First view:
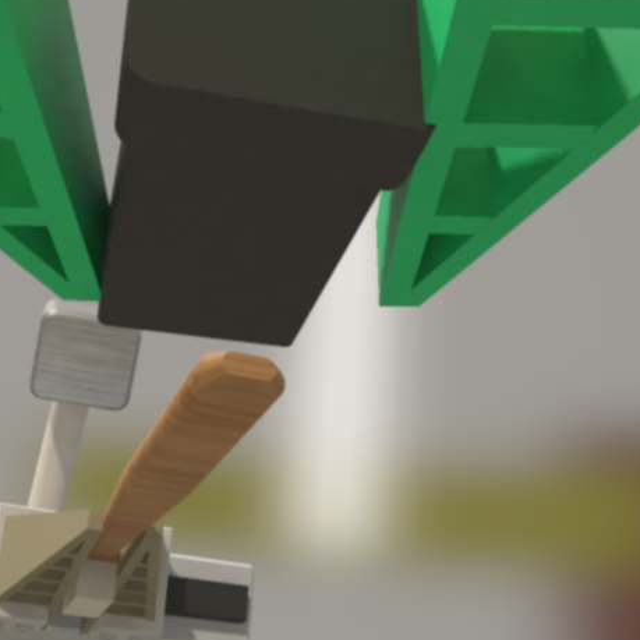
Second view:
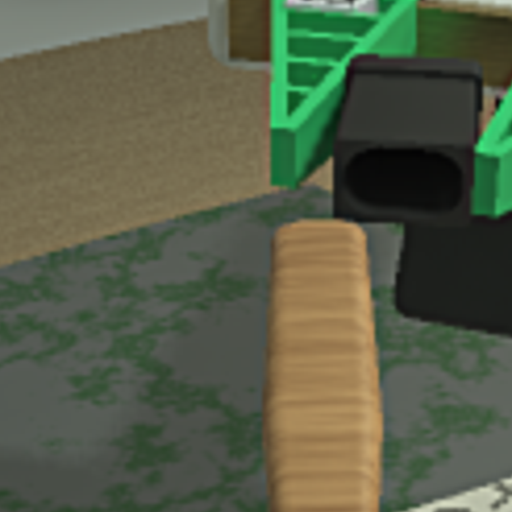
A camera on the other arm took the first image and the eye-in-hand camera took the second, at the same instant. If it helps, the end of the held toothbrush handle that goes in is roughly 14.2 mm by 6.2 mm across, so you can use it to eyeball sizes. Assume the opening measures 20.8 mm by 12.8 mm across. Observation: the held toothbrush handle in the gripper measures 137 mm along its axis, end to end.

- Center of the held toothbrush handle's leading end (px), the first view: (249, 365)
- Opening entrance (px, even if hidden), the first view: (199, 281)
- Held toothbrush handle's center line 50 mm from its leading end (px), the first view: (165, 471)
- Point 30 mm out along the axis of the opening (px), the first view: (164, 380)
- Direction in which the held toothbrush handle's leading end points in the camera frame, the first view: [0.35, -0.41, -0.84]
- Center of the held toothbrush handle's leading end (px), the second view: (318, 231)
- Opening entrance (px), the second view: (403, 183)
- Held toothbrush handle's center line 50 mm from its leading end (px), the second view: (321, 399)
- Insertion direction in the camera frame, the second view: [0.03, -0.62, 0.78]
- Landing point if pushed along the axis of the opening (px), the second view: (333, 171)
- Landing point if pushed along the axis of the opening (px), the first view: (293, 281)
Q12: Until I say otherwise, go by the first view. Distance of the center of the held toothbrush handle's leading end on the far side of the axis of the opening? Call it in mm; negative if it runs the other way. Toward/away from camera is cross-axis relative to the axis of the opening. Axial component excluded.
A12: 5.4
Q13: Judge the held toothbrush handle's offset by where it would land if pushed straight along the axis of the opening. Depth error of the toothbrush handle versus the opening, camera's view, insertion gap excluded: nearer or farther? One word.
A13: farther
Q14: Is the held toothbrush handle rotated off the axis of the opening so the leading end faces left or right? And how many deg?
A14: Right, 5.9 degrees
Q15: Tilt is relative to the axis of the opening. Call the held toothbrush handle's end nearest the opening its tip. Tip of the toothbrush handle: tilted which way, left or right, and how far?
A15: 5.9° to the right
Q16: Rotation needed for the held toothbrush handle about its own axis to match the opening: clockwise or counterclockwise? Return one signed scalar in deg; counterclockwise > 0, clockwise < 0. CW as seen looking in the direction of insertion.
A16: -2.0
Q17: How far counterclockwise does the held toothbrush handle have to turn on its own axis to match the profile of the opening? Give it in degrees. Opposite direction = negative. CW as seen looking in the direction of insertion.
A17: -2.0
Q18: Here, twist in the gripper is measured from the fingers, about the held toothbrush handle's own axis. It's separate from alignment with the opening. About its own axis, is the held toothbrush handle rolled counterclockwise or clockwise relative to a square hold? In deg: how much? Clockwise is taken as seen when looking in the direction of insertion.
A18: 0.0 degrees
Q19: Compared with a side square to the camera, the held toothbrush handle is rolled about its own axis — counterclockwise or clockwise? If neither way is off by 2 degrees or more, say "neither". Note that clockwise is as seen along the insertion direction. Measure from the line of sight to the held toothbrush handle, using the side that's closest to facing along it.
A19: Clockwise
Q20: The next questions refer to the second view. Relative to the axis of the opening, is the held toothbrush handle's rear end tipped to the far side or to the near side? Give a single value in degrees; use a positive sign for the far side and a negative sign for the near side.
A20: -1.2
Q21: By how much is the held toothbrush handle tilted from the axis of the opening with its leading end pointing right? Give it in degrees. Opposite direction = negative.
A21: -6.0
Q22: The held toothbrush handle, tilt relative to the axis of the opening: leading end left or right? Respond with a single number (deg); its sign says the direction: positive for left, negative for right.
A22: 6.0
